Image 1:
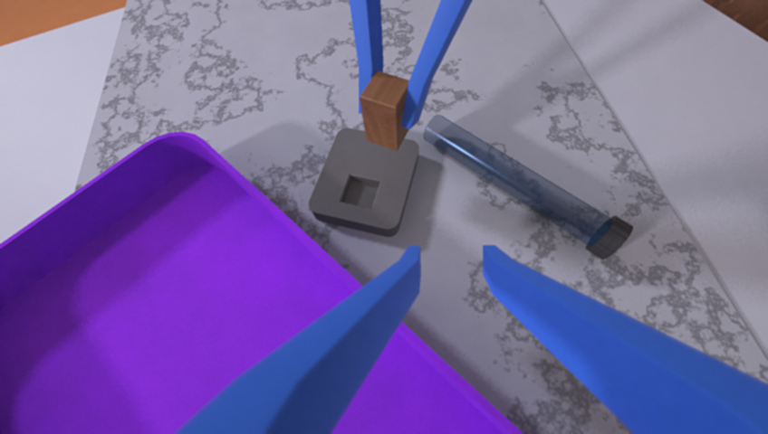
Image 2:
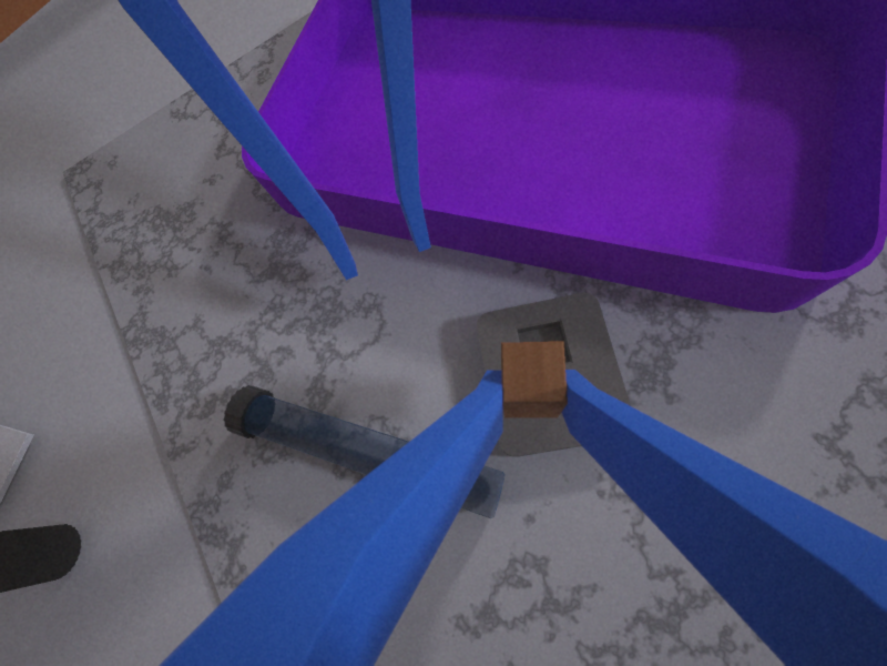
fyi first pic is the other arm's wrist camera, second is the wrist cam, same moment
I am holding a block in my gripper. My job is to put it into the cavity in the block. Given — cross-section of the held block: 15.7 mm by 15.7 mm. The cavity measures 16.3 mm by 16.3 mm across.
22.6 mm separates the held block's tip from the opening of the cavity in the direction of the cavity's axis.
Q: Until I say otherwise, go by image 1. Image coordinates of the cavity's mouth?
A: [360, 190]
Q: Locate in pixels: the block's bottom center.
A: [388, 134]
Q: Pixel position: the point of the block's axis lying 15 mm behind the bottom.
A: [387, 111]
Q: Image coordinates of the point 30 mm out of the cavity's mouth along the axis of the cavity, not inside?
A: [352, 155]
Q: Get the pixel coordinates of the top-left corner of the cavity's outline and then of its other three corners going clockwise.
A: [350, 174], [380, 180], [371, 208], [340, 201]
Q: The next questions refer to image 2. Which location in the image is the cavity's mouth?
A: [543, 344]
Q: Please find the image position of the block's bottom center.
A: [529, 392]
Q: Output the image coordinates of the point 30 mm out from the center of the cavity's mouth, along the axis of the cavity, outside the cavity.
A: [548, 316]
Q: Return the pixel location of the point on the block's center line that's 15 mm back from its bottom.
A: [531, 382]
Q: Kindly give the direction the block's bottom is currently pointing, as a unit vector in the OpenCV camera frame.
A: [0.16, 0.32, 0.93]
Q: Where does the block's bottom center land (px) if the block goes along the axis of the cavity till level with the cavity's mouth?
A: [528, 404]
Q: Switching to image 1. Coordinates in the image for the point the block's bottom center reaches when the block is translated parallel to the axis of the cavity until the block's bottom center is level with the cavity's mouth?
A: [390, 162]
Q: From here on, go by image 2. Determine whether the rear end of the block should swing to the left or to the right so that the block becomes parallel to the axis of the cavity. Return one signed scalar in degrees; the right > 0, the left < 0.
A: -0.4
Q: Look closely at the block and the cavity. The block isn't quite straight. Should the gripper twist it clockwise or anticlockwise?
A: anticlockwise
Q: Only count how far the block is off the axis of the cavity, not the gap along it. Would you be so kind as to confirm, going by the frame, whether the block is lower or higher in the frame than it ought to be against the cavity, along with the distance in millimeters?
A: Lower, 22 mm
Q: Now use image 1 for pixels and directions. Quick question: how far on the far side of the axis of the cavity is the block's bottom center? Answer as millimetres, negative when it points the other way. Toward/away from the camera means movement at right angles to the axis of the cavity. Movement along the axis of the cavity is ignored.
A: 15
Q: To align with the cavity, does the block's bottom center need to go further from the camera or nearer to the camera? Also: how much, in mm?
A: 15 mm nearer
